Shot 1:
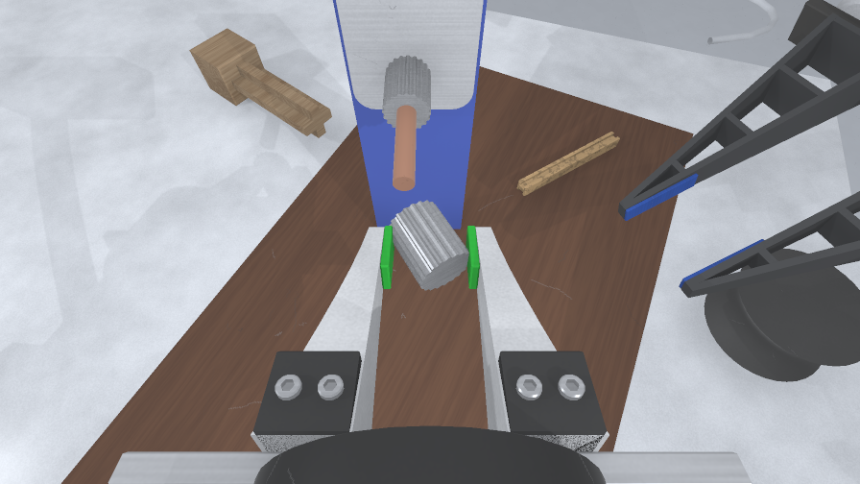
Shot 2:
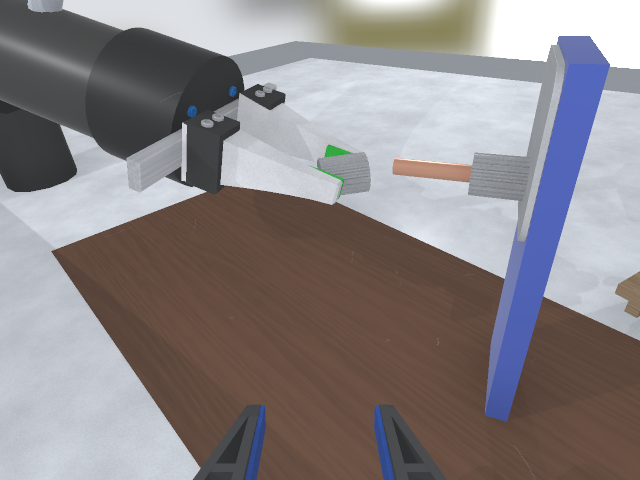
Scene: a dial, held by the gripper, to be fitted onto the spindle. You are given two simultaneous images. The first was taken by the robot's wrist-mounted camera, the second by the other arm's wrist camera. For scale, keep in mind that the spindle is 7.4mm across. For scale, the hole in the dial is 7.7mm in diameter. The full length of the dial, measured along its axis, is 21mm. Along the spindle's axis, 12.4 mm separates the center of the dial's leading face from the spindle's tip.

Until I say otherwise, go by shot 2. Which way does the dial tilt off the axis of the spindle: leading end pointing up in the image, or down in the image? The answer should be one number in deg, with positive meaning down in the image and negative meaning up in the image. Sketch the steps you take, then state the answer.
Leading end at x=365, y=171
10 mm back along its center line: x=344, y=174
If it were straight, that would be at x=345, y=169
The difference has a component of 5.1 px down in the image
At about 2.21 px/mm, that's 5.1 / 2.21 = 2.3 mm
Its rear end leans asin(2.3 / 10) = 13° that way, so its leading end points up in the image
So: -13
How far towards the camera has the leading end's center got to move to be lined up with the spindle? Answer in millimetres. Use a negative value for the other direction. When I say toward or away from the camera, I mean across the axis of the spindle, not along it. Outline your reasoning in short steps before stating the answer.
Shot 2: leading end at x=365, y=171, spindle at x=394, y=166
Shot 1: leading end at x=412, y=220, spindle at x=403, y=184
Let g be the gap along the axis, d the offset away from shot 2's camera, and s the offset downward in shot 2
s ≈ 3.7 mm
In shot 2 it looks 12.4 mm out along the axis: 0.98 g - 0.2 d = 12.4
In shot 1 it looks 3.1 mm across the axis (right is positive): -0.88 d + 0.48 s = 3.1
Solving: g = 12.3 mm, d = -1.5 mm
So: -1.5
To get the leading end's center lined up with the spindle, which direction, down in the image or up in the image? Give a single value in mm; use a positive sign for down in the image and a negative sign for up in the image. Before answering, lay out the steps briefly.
Leading end at x=365, y=171, spindle at x=394, y=166
Gap along the axis ≈ 12.4 mm
Pushed straight on, it lands at x=392, y=174
Its miss has a component of 8.5 px down in the image
Scale that way ≈ 2.27 px/mm
Offset = 8.5 / 2.27 = 3.7 mm
So: -3.7
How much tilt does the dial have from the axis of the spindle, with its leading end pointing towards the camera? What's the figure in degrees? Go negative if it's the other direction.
-28
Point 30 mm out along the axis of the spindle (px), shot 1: x=400, y=265
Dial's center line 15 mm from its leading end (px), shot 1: x=436, y=256
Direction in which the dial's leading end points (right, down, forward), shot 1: [-0.51, -0.75, 0.42]
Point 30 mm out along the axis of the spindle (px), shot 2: x=331, y=160
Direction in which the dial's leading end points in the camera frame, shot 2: [0.98, -0.15, 0.09]
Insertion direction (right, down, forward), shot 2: [0.93, 0.15, -0.33]
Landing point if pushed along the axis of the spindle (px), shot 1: x=412, y=189
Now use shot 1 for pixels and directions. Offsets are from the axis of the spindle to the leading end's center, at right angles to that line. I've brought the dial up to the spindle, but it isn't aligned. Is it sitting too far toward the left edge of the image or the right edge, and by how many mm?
The right edge, 3.1 mm
